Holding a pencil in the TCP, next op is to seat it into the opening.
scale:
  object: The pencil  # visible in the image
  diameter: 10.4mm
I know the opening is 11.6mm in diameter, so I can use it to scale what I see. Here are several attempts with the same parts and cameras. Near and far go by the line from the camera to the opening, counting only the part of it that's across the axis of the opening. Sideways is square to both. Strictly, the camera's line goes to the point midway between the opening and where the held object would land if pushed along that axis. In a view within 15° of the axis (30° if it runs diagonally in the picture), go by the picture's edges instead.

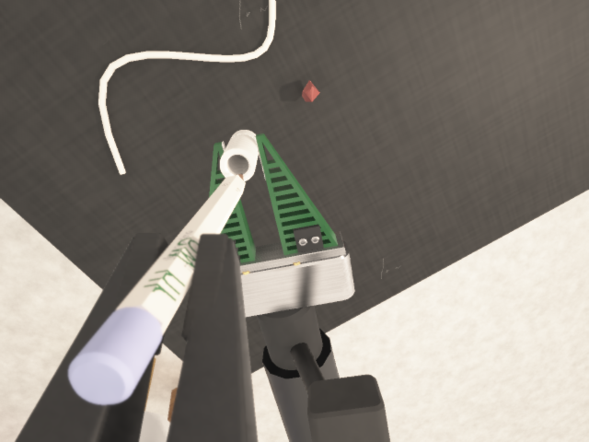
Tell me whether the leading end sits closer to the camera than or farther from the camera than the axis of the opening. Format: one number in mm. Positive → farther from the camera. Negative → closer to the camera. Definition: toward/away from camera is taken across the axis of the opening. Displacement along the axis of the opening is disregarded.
2.7
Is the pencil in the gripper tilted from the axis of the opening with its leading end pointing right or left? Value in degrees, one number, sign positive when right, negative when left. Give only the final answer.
5
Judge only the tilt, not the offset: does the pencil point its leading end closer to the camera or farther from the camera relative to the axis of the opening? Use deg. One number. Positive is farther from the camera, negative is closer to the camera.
5
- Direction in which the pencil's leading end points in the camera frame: [0.02, -0.34, 0.94]

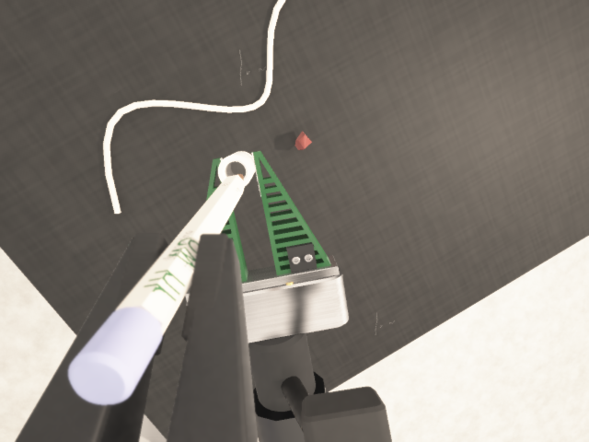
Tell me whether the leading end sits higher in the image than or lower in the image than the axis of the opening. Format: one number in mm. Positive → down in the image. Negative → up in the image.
0.1
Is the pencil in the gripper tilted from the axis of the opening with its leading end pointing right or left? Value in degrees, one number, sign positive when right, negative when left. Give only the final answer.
4
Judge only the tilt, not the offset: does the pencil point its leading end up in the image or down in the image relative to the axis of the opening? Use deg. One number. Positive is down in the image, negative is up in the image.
-7
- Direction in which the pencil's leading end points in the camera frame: [0.02, -0.34, 0.94]

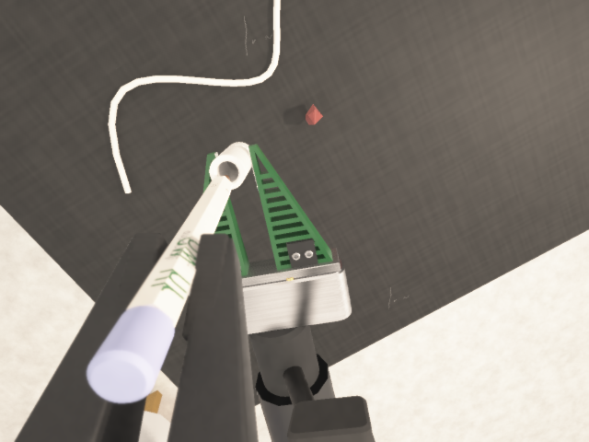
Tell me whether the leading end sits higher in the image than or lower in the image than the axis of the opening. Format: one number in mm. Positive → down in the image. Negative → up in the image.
1.5
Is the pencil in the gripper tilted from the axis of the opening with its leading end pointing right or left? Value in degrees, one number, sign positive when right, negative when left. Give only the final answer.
-4
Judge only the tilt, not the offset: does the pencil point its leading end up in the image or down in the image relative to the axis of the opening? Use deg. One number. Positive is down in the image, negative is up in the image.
1
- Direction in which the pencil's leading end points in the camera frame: [-0.05, -0.34, 0.94]

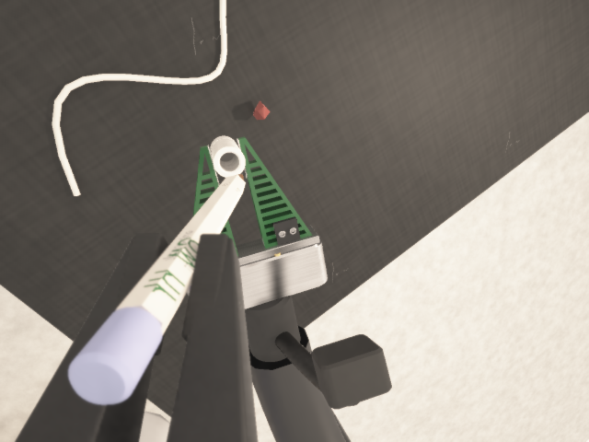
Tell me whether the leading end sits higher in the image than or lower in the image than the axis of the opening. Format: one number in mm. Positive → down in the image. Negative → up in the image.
0.4
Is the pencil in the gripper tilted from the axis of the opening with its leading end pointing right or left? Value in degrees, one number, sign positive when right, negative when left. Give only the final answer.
16
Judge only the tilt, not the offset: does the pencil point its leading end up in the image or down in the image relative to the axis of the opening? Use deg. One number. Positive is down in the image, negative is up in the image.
1
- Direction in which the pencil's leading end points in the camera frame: [0.02, -0.34, 0.94]

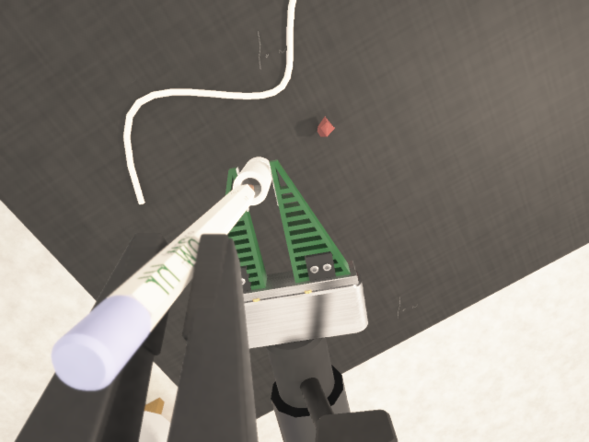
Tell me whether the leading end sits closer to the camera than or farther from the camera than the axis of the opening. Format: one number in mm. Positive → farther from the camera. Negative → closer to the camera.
-2.6
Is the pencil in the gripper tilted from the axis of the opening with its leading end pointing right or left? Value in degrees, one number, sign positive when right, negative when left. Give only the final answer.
4
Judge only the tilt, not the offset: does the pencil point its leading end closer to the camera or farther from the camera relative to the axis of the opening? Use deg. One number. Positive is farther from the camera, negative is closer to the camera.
2
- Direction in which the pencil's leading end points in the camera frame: [0.08, -0.28, 0.96]

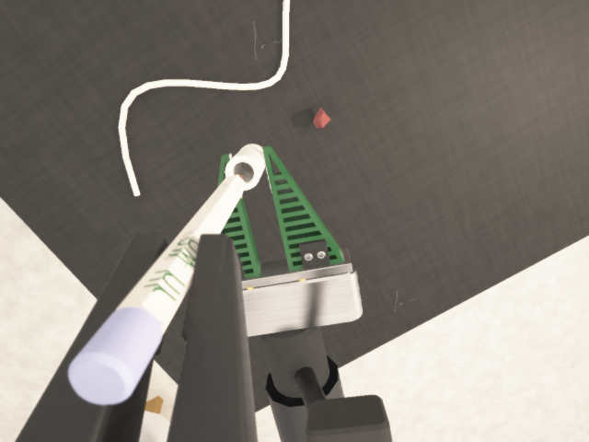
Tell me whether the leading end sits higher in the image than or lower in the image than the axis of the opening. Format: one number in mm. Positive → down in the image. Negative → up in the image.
0.0
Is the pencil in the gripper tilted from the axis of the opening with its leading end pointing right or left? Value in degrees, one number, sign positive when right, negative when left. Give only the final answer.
0
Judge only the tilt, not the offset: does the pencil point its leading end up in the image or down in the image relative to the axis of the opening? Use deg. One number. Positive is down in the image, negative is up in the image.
0
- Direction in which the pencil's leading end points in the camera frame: [0.02, -0.34, 0.94]
